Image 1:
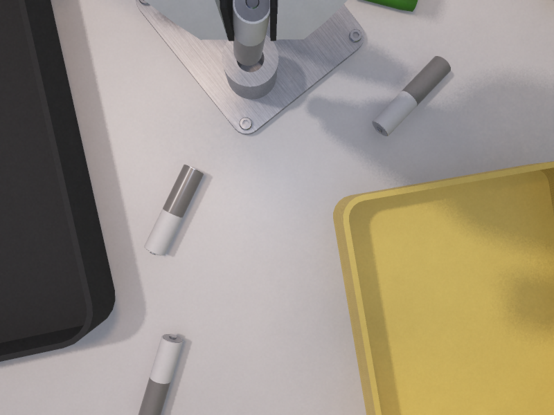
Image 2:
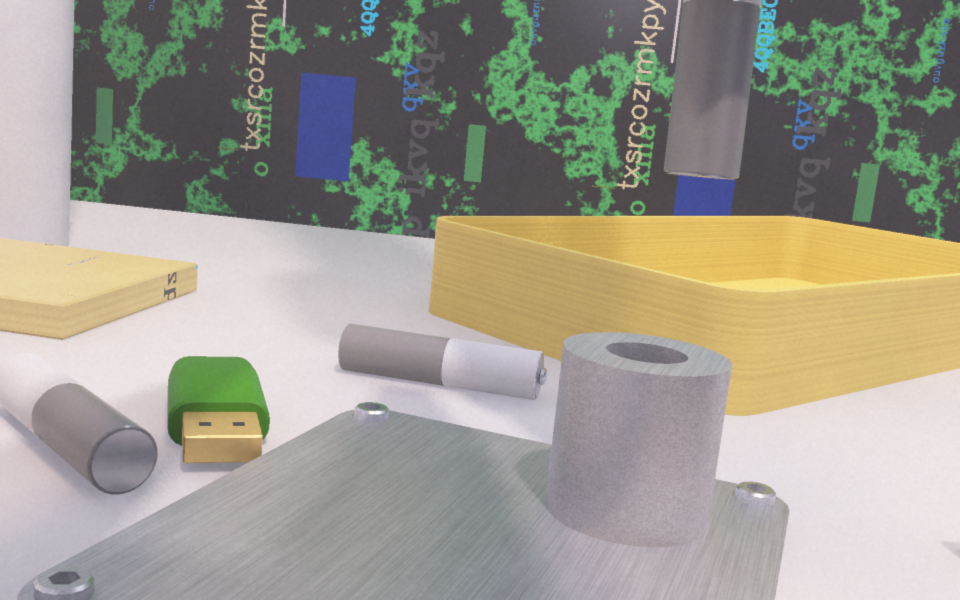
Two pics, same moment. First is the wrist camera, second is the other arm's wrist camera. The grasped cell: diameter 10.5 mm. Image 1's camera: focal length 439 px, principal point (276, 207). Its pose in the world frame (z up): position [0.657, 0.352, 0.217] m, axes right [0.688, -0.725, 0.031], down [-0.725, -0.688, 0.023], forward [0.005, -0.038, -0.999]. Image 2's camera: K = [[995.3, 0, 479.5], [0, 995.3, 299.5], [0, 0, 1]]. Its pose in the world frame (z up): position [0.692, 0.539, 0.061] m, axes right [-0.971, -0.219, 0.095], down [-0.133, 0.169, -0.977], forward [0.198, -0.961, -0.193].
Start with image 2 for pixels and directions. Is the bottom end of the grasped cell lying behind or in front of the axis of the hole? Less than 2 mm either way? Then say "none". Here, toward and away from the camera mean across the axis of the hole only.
behind
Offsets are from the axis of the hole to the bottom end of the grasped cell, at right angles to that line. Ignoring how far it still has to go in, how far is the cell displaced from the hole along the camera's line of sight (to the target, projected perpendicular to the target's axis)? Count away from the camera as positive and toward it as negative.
+4 mm
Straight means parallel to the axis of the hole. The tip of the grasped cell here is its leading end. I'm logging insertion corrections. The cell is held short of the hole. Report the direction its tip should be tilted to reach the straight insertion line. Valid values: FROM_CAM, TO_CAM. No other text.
FROM_CAM
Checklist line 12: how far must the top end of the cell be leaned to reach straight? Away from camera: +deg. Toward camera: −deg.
-4°
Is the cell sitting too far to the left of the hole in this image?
No
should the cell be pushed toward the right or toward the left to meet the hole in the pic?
toward the left
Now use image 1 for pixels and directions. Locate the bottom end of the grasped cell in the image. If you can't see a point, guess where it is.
(247, 51)
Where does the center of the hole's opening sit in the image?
(250, 58)
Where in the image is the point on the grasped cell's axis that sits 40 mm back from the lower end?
(251, 9)
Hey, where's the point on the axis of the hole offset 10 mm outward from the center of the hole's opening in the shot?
(249, 50)
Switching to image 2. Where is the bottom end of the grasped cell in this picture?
(700, 176)
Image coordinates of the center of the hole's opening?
(646, 352)
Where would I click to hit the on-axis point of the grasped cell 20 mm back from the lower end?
(718, 32)
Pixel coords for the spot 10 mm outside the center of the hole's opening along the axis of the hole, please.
(655, 284)
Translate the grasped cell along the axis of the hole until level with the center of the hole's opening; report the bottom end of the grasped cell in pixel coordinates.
(676, 351)
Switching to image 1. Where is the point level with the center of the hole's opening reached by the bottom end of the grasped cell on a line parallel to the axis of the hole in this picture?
(250, 71)
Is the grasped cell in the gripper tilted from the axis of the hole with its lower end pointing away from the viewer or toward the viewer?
away
